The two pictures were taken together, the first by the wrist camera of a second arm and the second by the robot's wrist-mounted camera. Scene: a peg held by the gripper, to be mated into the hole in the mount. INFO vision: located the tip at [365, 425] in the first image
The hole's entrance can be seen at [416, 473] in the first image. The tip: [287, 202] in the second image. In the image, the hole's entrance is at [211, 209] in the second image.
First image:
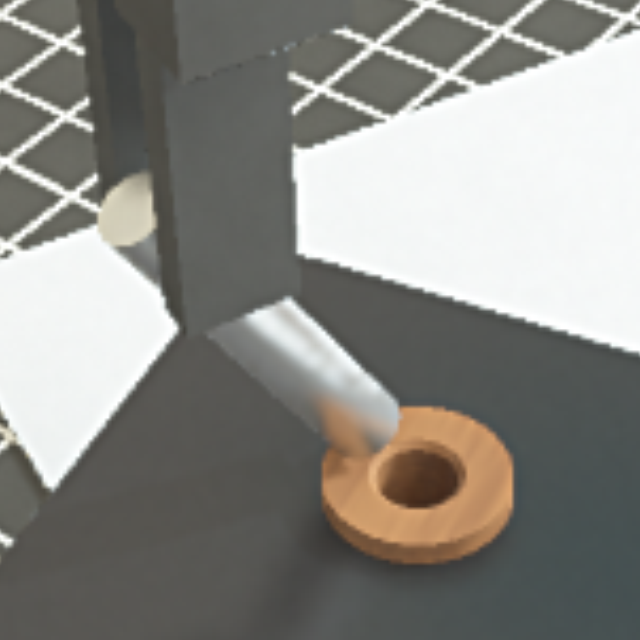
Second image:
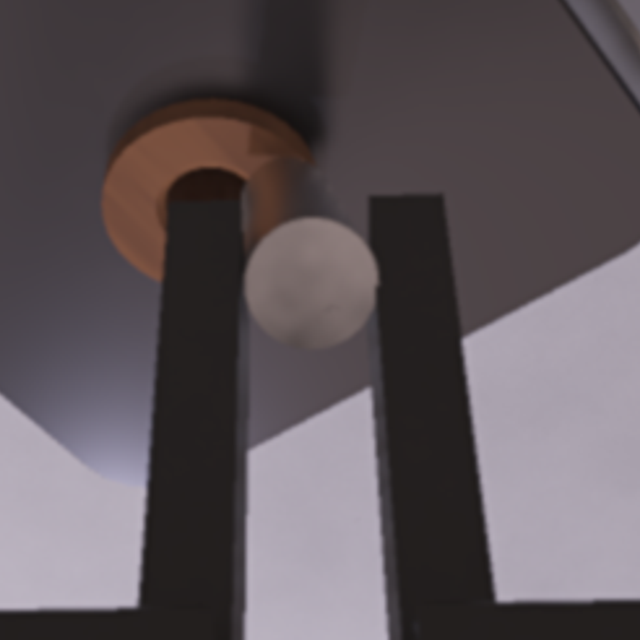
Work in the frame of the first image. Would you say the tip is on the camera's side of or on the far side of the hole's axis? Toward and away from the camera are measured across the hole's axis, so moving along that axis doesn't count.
far side

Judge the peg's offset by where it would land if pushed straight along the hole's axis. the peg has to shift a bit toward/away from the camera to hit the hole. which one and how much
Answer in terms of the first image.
toward, 7 mm

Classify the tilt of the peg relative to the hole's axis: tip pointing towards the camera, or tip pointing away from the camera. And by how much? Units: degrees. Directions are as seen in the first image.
away, 14°

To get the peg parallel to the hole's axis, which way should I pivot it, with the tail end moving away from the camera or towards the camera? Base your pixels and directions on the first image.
away

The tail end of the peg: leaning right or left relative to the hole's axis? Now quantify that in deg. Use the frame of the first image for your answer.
left, 28°

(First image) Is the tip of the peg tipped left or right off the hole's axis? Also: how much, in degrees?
right, 28°

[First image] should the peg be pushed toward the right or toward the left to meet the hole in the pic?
toward the right

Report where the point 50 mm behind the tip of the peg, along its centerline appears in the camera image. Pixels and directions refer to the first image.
[174, 248]

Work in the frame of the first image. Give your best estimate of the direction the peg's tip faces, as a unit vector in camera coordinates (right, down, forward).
[0.57, 0.48, 0.66]

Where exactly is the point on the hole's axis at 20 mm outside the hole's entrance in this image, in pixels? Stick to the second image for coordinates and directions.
[206, 317]

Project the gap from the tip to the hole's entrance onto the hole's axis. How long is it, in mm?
3 mm

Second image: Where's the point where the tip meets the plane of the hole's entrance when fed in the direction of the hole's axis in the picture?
[286, 187]

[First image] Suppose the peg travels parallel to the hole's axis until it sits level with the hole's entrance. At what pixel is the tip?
[365, 439]

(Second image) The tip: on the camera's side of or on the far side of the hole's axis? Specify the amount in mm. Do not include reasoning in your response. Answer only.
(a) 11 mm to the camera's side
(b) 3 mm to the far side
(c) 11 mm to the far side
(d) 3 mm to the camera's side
d

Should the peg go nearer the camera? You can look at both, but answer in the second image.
No
